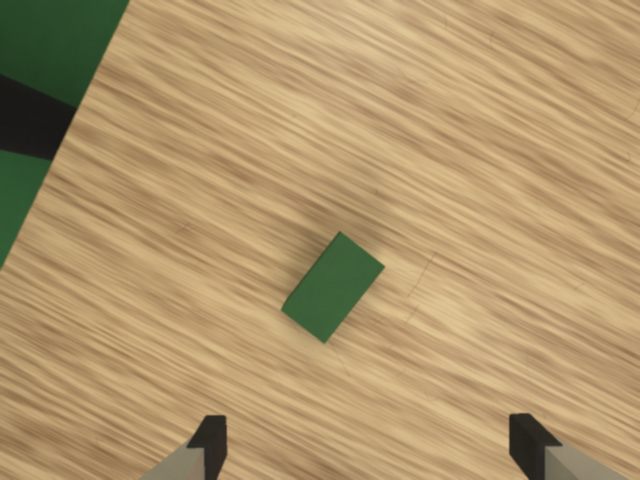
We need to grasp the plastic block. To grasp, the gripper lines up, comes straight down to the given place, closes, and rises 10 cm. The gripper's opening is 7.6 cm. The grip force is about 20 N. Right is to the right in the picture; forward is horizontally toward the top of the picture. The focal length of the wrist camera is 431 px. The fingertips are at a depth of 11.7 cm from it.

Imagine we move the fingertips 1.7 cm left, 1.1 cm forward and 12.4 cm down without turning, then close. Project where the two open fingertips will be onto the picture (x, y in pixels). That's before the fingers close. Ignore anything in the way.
(248, 304) and (384, 303)

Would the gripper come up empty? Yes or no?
No
